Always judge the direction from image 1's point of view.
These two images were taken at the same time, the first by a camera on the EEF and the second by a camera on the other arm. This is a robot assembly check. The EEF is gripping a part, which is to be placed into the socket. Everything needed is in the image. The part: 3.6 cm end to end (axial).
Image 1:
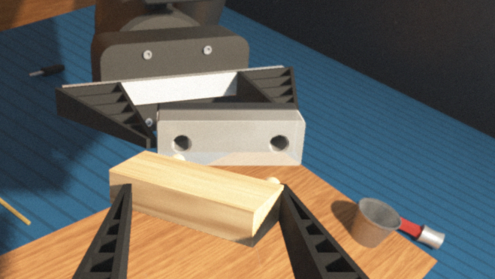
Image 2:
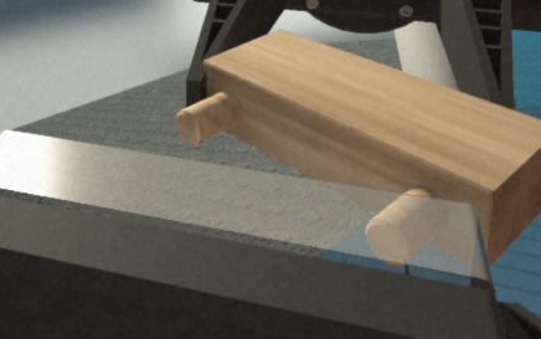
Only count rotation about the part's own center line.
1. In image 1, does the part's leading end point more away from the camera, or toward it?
away
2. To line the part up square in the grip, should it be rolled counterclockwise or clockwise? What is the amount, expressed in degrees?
counterclockwise, 1°
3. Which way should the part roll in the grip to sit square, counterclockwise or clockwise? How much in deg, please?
counterclockwise, 1°
